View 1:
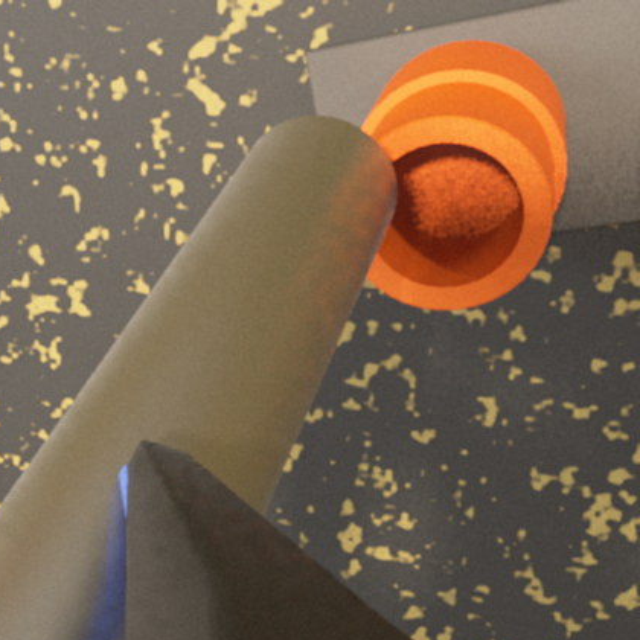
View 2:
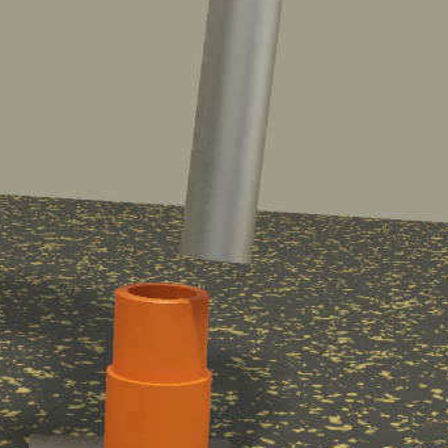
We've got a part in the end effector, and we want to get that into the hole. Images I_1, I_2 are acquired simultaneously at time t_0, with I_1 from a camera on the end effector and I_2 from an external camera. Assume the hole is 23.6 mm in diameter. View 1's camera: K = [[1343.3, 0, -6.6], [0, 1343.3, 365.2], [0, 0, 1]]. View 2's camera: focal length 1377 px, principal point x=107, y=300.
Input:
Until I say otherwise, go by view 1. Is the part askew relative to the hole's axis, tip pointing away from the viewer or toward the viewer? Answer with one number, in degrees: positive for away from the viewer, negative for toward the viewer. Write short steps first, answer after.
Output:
Tip at x=317, y=189
50 mm back along its center line: x=229, y=346
If it were straight, that would be at x=252, y=299
The difference has a component of 54.1 px away from the viewer
At about 7.68 px/mm, that's 54.1 / 7.68 = 7.0 mm
Its rear end leans asin(7.0 / 50) = 8° that way, so its tip points toward the viewer
Answer: -8
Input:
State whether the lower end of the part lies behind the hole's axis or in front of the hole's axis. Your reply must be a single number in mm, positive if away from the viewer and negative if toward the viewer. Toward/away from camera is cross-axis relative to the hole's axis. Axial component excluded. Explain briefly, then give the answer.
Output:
View 1: tip at x=317, y=189, hole at x=443, y=216
View 2: tip at x=214, y=258, hole at x=162, y=292
Let g be the gap along the axis, d the offset away from view 1's camera, and s the offset to the right in view 1
s ≈ -19.0 mm
In view 1 it looks -0.1 mm out along the axis: 0.28 g + 0.95 d + 0.14 s = -0.1
In view 2 it looks 11.5 mm out along the axis: 0.98 g + 0.18 d + 0.09 s = 11.5
Solving: g = 13.7 mm, d = -1.4 mm
Answer: -1.4
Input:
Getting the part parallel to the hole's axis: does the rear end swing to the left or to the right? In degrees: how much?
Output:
Right, 1 degree
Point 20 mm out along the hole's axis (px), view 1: x=433, y=255
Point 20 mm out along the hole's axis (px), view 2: x=165, y=232
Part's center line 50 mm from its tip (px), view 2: x=233, y=104
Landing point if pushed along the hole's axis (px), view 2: x=212, y=299
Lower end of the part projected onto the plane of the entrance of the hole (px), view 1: x=330, y=167
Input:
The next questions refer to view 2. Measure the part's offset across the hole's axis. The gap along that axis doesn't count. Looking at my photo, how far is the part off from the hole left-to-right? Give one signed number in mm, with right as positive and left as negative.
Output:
+16.7 mm
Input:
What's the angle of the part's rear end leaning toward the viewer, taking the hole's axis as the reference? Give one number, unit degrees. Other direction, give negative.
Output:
-7
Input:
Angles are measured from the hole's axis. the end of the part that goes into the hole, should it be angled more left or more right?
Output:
right
